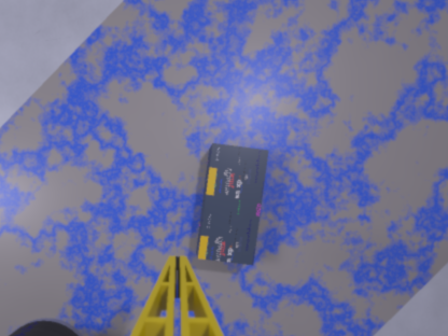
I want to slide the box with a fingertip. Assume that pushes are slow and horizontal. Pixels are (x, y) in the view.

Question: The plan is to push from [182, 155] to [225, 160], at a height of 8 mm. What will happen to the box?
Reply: It slides, and turns clockwise by about 20° (seen from above).
